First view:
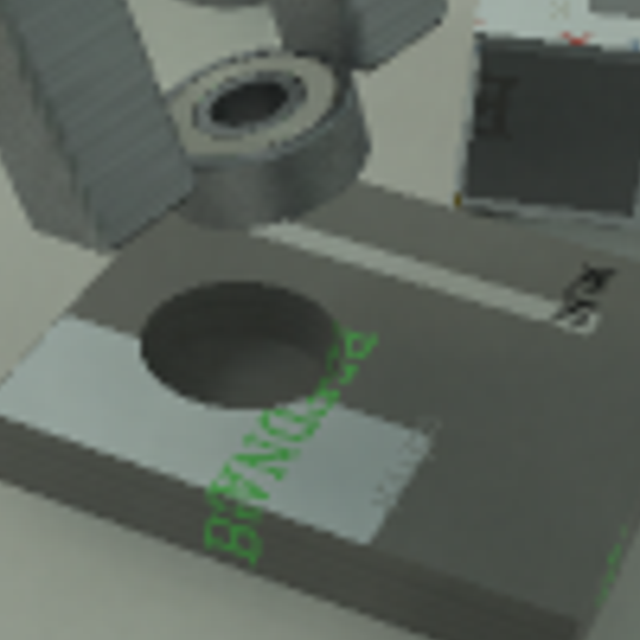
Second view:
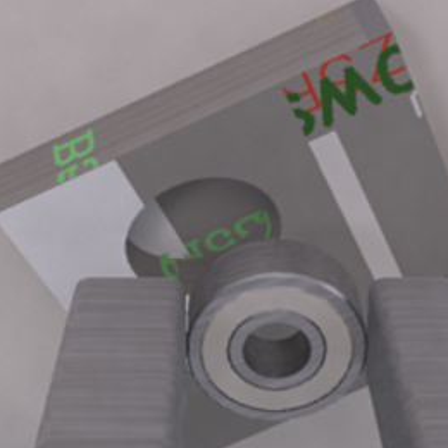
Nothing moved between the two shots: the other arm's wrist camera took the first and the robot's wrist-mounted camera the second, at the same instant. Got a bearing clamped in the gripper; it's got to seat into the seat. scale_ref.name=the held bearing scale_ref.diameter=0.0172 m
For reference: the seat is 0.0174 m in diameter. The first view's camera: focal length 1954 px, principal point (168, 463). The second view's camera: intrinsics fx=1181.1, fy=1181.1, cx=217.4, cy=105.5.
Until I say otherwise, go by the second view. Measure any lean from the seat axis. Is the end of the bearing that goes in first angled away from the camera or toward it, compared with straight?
away

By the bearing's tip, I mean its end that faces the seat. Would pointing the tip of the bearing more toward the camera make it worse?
No

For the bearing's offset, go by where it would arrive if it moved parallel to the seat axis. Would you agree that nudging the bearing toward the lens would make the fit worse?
Yes

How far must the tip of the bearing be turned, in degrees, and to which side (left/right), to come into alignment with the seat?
8.4 degrees, left
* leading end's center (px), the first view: (266, 166)
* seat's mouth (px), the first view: (242, 343)
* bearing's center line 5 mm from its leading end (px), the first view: (251, 114)
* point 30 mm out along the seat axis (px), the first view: (257, 26)
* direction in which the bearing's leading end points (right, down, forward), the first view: [0.26, 0.73, 0.63]
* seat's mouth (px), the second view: (204, 238)
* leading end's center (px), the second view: (274, 313)
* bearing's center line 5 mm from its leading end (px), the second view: (276, 344)
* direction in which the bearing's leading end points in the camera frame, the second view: [0.00, -0.43, 0.90]
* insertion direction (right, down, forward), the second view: [-0.20, -0.59, 0.78]
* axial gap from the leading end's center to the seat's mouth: 15 mm
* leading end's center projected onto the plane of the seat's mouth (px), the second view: (242, 215)
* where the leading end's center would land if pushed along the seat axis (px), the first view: (258, 308)

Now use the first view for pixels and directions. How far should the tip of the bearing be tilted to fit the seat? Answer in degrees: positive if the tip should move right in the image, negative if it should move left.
-16.1°

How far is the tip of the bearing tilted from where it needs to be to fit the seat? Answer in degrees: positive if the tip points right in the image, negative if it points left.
+16.1°
